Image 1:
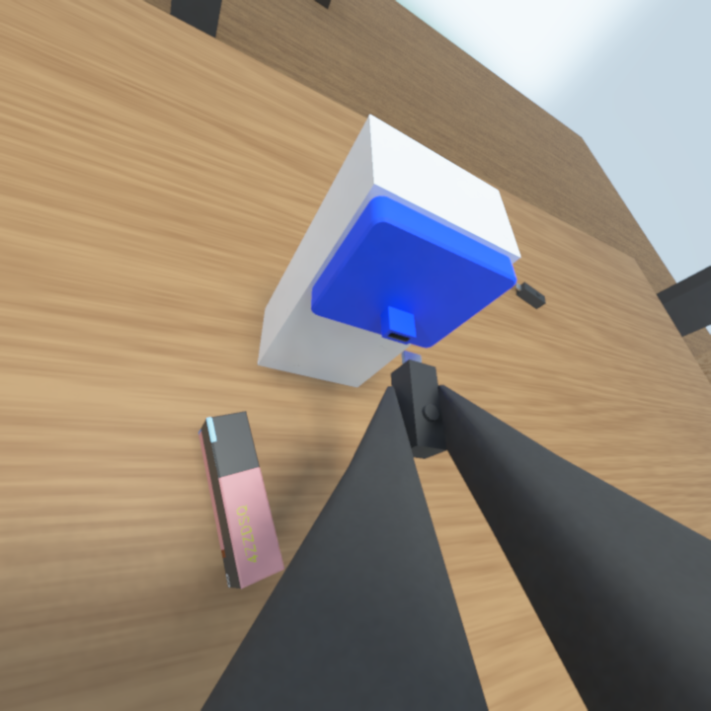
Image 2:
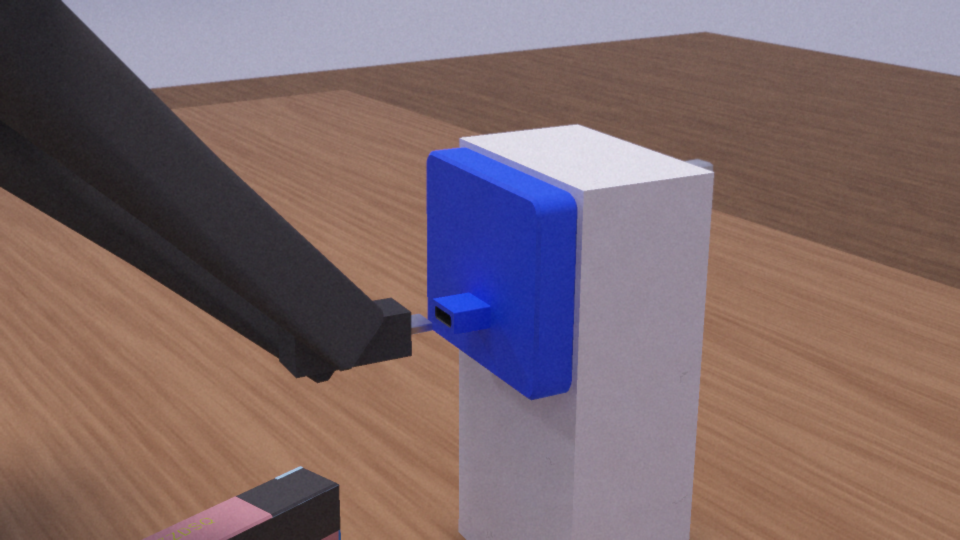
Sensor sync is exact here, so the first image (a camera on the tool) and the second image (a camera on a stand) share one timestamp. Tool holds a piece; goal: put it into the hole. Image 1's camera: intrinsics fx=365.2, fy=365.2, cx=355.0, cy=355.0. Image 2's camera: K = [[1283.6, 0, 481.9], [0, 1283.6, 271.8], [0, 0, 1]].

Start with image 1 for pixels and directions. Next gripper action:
Move the piece 4 mm left and 1 mm toward the camera. Then slide it straight in.
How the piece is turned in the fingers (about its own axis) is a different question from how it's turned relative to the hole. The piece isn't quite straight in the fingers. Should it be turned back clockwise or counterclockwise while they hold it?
It should be turned back counterclockwise, 30 degrees.
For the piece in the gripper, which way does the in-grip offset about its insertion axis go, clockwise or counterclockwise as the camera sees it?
clockwise
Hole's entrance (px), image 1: (398, 337)
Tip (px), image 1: (411, 354)
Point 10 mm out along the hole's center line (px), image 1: (401, 363)
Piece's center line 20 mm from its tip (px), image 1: (417, 410)
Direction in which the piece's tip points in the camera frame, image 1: [-0.01, -0.86, 0.51]
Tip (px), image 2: (425, 322)
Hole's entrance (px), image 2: (442, 316)
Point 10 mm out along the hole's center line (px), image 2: (403, 324)
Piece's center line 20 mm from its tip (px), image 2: (343, 337)
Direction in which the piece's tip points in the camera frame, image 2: [0.88, -0.15, 0.45]
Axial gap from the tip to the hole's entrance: 6 mm
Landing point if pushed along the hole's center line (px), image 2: (450, 317)
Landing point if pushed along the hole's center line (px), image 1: (409, 338)
